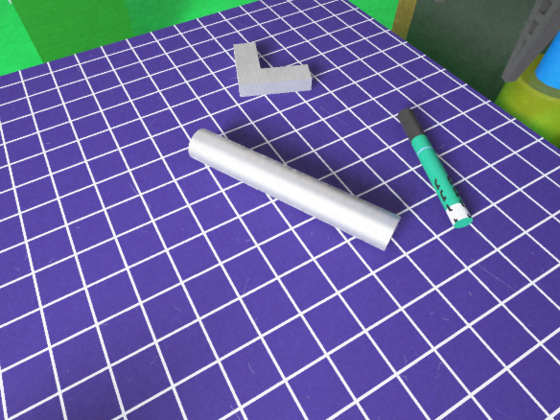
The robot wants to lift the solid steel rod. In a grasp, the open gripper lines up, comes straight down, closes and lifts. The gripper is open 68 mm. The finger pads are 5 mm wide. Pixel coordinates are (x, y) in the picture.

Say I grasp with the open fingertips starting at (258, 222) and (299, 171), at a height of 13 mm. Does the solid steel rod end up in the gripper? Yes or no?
Yes
